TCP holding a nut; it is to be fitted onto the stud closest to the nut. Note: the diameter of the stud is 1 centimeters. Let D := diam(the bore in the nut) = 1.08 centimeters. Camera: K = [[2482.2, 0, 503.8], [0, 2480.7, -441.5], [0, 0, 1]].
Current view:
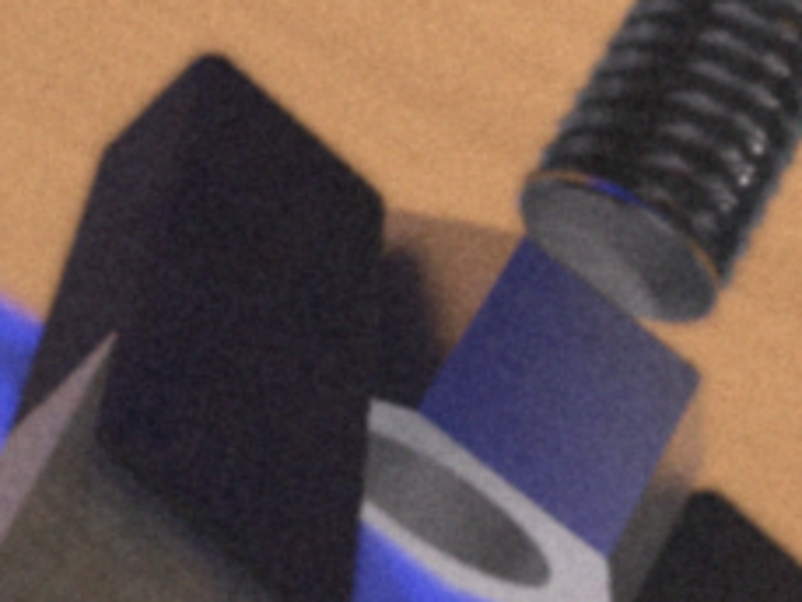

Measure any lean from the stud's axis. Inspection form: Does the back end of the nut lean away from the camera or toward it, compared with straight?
The back end leans 3° away from the camera.

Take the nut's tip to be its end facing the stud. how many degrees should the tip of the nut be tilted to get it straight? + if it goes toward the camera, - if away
-3°

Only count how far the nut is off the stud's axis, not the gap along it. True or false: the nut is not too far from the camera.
False

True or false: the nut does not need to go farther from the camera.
True

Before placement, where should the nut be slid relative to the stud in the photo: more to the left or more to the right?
It should be slid more to the right.
